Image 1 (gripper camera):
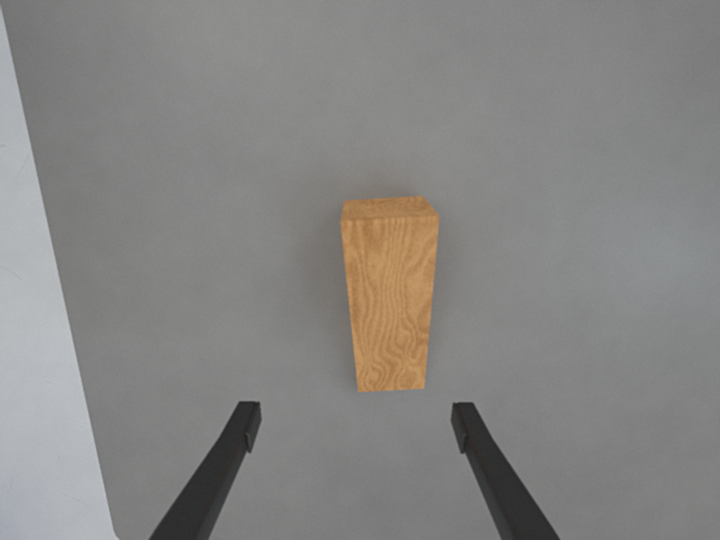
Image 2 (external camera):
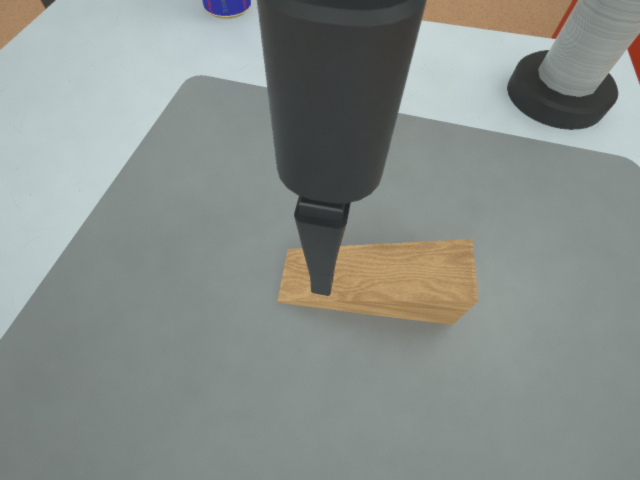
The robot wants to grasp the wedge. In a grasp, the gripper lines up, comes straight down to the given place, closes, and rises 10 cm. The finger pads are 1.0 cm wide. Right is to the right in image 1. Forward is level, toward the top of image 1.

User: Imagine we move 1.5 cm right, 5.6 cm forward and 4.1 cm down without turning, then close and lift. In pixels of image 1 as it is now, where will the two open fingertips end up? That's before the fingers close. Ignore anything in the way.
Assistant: [302, 258] and [474, 260]

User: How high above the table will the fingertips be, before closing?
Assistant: 1.5 cm

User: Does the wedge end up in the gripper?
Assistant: Yes

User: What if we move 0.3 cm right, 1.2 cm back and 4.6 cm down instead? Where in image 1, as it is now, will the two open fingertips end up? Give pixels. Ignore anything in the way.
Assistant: [287, 369] and [436, 370]

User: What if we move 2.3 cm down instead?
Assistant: [272, 377] and [441, 378]

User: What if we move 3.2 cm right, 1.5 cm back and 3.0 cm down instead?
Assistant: [337, 393] and [496, 394]

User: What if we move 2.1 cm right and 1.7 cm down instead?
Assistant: [312, 386] and [486, 387]

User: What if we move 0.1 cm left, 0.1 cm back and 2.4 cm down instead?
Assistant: [271, 378] and [439, 379]

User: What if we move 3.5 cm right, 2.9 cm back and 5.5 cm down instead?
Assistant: [346, 385] and [485, 385]

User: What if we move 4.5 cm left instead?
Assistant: [157, 410] and [348, 411]
